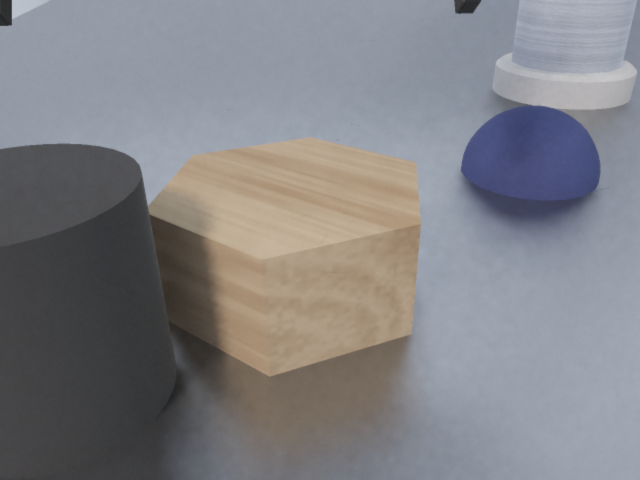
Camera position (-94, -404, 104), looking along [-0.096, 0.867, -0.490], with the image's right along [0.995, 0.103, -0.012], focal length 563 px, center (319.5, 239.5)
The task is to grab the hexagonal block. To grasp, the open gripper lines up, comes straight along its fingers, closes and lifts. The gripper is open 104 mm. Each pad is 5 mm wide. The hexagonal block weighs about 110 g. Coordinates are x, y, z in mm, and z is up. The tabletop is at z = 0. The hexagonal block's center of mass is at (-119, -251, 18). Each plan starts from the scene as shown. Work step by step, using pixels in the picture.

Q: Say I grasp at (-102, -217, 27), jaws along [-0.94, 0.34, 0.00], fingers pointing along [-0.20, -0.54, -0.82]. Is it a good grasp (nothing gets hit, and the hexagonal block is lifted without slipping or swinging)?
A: Open fingertips: (231, 149) and (503, 195)
Their height above the table: 27 mm
Way in: clear.
The fingers overlap it by 8 mm from their tips.
They only catch its edge, so the first finger pushes it aside.
Answer: No.

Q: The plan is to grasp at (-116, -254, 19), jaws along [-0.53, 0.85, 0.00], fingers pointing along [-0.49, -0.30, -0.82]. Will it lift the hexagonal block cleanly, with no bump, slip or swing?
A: Open fingertips: (245, 179) and (391, 335)
Their height above the table: 19 mm
Way in: clear.
The fingers overlap it by 22 mm from their tips.
Width at the pads: 75 mm
Once gripped, the pads press on it head-on.
Weight: about 110 g
Center of mass: (293, 237)
The pads can hold that.
Answer: Yes
